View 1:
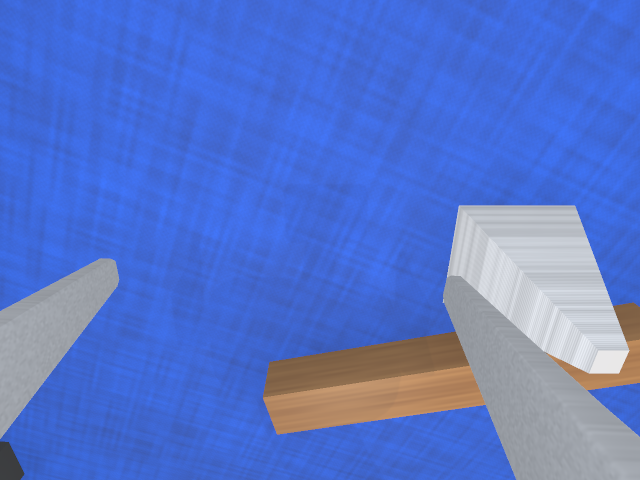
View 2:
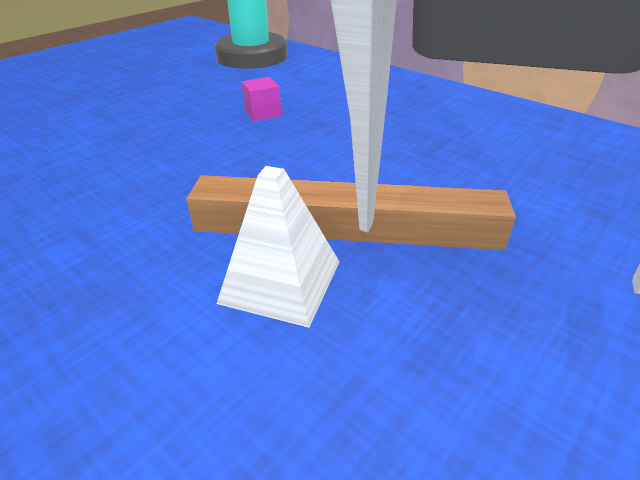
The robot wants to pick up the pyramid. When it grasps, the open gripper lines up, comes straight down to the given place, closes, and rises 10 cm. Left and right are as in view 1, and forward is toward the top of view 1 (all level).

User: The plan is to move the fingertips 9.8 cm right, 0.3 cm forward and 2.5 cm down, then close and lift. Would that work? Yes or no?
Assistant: No

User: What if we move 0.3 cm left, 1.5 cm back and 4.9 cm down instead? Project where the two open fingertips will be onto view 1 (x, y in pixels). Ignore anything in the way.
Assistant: (179, 244) and (398, 255)
